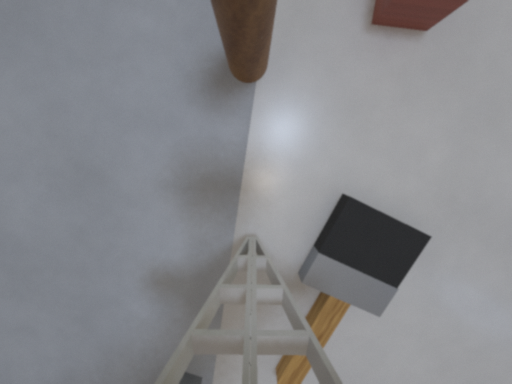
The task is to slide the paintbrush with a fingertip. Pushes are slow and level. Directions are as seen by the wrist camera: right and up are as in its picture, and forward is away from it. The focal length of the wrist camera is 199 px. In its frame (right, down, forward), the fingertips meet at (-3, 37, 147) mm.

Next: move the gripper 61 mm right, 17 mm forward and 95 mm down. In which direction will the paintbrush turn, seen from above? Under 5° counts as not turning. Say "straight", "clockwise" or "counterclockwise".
counterclockwise

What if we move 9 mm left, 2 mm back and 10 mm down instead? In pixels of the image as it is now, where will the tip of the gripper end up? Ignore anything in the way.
(239, 257)

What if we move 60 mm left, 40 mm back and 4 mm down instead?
(140, 268)
